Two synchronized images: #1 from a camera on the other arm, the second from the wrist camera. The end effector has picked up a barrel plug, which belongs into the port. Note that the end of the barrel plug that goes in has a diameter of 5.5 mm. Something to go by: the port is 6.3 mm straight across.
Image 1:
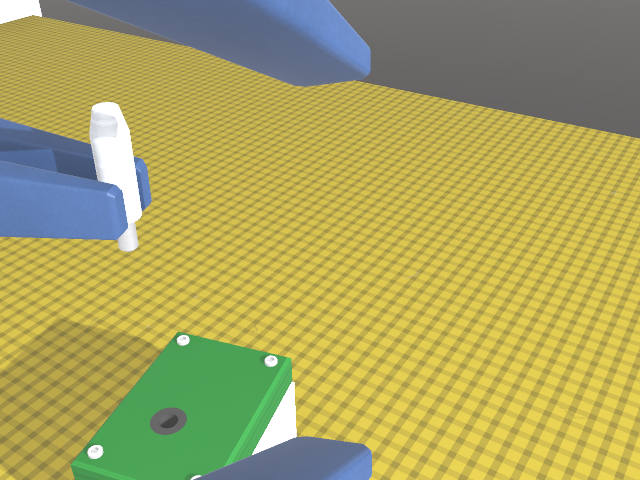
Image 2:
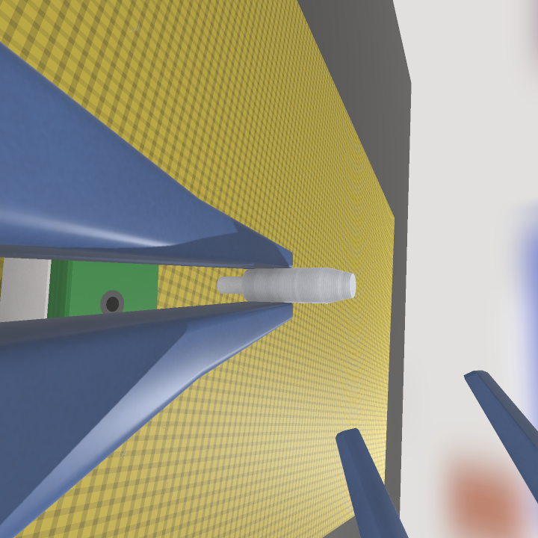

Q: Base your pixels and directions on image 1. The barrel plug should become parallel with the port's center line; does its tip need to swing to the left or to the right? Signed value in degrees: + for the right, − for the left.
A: 1

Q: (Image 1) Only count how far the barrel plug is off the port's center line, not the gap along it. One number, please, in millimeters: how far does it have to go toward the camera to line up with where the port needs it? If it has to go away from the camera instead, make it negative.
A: +9.7 mm

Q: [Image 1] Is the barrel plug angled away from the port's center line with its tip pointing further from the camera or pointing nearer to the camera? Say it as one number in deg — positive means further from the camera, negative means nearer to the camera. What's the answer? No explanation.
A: 2

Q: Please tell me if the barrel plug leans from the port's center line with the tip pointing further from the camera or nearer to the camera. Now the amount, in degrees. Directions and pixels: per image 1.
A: Further, 2 degrees
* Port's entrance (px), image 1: (168, 420)
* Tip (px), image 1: (129, 248)
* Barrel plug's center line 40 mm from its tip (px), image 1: (107, 117)
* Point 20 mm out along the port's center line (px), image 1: (160, 374)
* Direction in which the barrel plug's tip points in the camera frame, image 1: [-0.01, 0.83, 0.56]
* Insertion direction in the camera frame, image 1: [0.01, 0.84, 0.54]
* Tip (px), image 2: (220, 285)
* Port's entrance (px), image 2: (112, 304)
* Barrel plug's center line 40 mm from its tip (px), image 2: (342, 285)
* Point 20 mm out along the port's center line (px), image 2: (146, 304)
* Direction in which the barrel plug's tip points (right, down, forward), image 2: [-0.88, 0.01, 0.47]
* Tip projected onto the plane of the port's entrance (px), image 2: (97, 287)
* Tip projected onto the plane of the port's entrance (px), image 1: (158, 401)

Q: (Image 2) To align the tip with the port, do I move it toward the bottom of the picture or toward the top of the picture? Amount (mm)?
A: Down, 6.8 mm

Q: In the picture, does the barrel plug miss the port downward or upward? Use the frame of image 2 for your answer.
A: It misses upward in the picture.

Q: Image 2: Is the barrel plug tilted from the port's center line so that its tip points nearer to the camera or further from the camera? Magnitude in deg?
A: Nearer, 2 degrees
